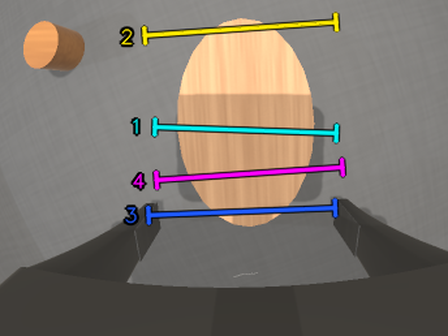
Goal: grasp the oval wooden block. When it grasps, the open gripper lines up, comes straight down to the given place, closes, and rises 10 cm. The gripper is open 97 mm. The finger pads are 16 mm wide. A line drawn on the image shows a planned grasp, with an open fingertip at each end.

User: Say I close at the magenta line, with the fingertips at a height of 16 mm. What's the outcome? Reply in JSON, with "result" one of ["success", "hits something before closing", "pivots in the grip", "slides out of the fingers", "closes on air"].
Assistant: {"result": "success"}
